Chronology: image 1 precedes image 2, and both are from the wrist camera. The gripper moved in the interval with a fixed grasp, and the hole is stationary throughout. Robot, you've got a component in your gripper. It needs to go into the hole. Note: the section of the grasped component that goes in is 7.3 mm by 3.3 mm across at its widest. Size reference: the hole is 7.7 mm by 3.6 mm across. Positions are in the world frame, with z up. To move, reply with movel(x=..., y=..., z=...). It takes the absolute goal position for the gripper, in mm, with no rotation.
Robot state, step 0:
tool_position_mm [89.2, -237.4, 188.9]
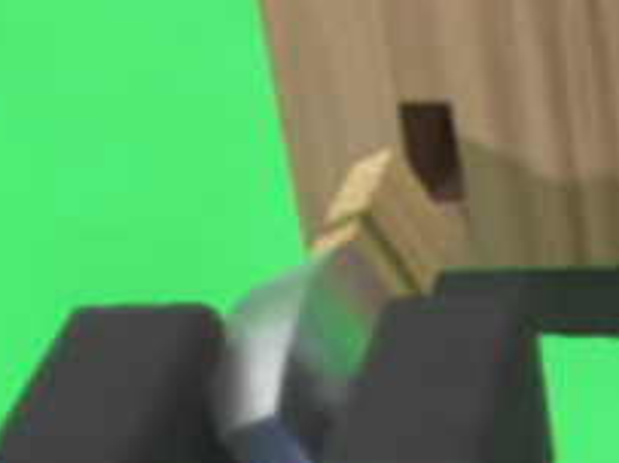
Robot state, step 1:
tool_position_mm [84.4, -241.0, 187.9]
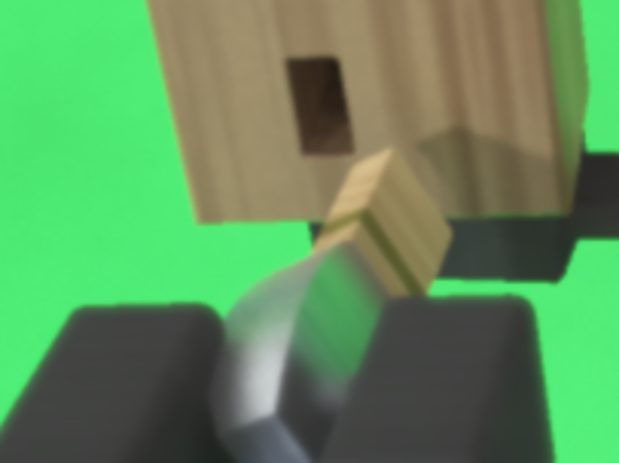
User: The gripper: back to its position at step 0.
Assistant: movel(x=89.2, y=-237.4, z=188.9)

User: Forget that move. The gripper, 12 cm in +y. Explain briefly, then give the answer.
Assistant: Now at [84.4, -241.0, 187.9]
Move by [0.0, 120.0, 0.0]
x: 84.4 + 0.0 = 84.4
y: -241.0 + 120.0 = -121.0
z: 187.9 + 0.0 = 187.9
=> movel(x=84.4, y=-121.0, z=187.9)
